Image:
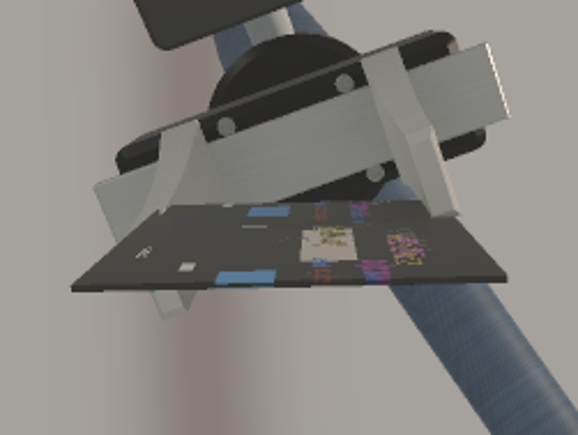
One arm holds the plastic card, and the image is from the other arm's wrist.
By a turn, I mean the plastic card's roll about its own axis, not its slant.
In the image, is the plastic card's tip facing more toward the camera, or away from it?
Toward
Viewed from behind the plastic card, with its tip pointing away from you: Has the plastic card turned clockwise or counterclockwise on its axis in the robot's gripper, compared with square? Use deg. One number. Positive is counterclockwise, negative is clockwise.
18.6
